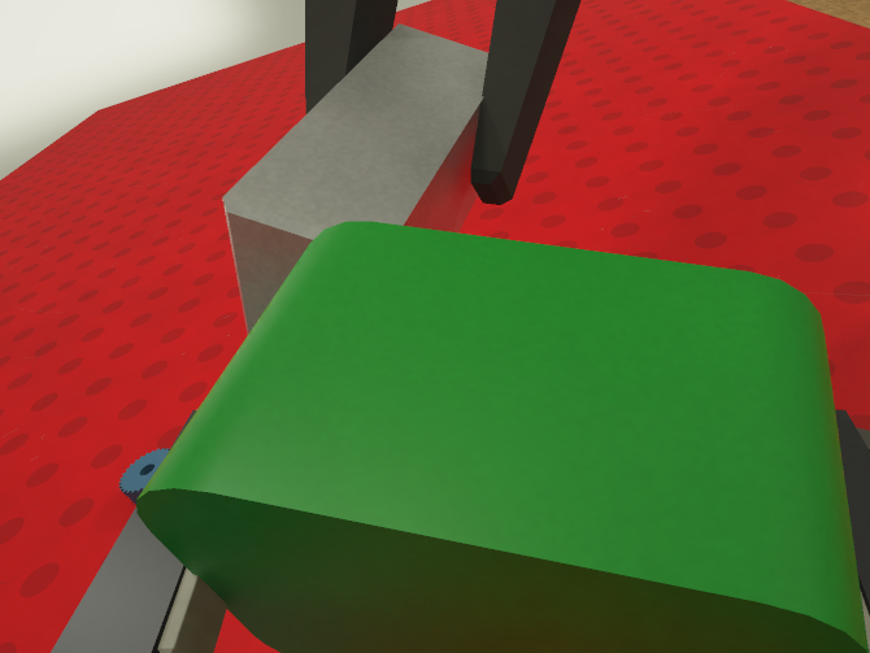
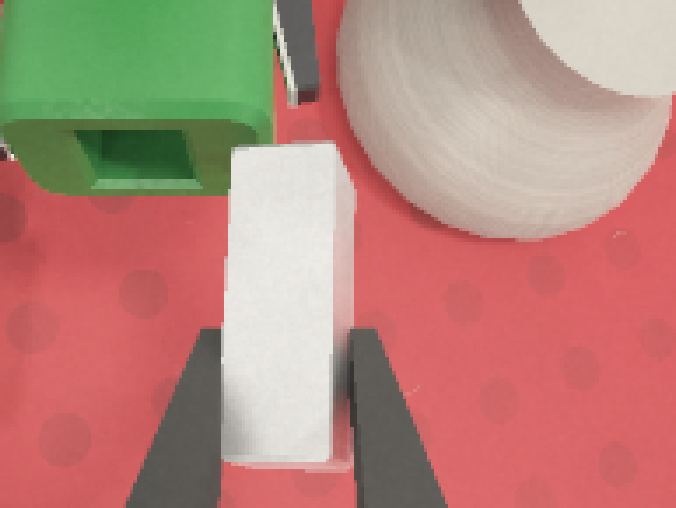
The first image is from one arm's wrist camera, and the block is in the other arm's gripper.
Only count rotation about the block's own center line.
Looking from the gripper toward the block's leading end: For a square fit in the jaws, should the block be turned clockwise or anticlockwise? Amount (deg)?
clockwise, 12°
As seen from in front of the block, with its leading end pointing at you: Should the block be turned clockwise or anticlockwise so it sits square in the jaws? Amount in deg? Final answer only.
anticlockwise, 12°
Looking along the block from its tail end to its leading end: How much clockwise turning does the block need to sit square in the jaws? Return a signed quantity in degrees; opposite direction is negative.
12
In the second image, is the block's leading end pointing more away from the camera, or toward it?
away
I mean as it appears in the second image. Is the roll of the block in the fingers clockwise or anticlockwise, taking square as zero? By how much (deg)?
anticlockwise, 12°
